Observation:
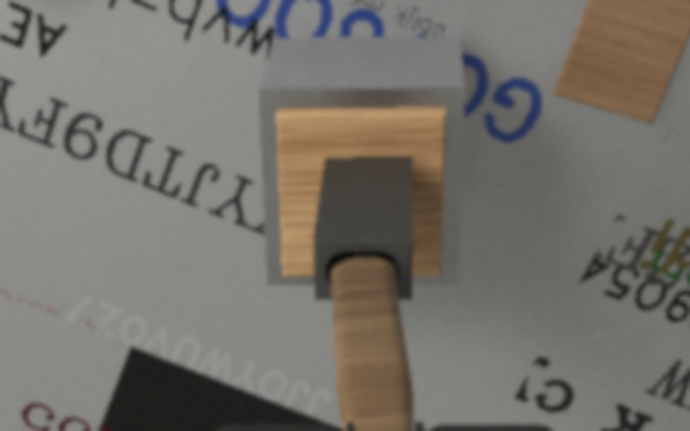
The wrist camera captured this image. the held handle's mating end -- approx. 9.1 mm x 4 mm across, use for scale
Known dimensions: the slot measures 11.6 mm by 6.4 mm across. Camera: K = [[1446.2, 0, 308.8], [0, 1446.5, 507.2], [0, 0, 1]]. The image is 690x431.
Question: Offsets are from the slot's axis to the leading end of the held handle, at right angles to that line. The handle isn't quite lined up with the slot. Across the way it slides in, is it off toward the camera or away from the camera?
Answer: toward
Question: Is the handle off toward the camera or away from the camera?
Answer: toward the camera
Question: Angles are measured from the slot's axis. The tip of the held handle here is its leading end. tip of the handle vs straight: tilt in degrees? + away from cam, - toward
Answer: +5°
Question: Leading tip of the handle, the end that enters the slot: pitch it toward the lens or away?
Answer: Toward the lens
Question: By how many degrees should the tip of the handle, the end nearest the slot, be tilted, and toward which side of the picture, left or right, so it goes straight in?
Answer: 3° to the right
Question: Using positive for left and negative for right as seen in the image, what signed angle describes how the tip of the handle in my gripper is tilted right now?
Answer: 3°
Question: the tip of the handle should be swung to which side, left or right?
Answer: right
